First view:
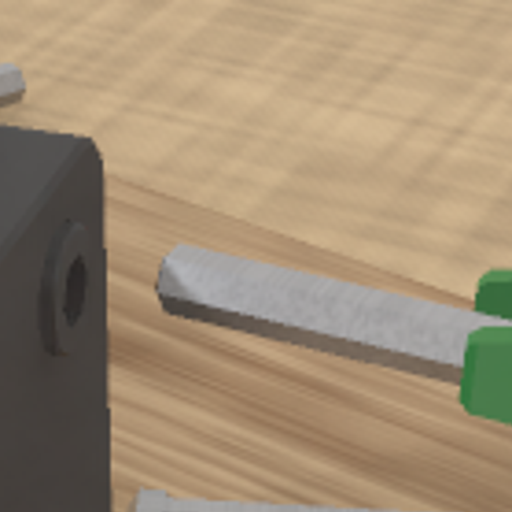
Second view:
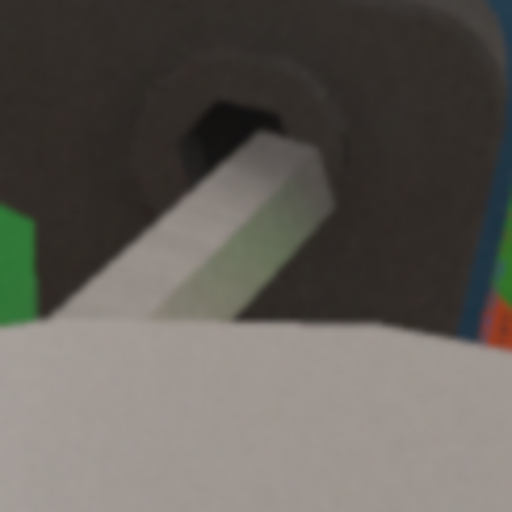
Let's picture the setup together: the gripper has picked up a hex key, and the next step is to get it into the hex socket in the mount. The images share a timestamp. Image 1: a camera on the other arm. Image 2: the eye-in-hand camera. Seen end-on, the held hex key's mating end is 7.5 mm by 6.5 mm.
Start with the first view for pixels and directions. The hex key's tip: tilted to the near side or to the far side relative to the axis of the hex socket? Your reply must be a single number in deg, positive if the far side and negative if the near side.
9.0

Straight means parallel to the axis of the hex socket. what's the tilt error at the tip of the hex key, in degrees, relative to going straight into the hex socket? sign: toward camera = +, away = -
-9.0°

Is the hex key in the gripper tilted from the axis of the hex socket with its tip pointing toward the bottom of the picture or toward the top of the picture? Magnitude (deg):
Up, 4.1°

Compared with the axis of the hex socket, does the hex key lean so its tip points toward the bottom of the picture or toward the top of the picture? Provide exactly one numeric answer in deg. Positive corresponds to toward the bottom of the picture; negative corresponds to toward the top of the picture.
-4.1

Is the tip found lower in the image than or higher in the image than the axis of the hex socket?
Higher

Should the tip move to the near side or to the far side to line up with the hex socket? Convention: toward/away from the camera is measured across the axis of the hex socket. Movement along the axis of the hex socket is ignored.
Near side

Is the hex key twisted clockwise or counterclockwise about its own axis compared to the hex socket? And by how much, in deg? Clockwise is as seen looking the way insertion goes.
Clockwise, 1.7°
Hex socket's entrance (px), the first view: (75, 291)
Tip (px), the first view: (168, 277)
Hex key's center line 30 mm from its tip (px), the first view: (423, 338)
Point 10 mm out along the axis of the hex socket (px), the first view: (162, 305)
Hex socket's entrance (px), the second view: (236, 158)
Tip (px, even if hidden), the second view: (278, 187)
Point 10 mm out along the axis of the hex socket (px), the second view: (223, 201)
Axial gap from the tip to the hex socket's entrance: 0.0098 m
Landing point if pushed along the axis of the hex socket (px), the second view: (288, 145)
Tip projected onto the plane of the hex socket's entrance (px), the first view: (84, 264)
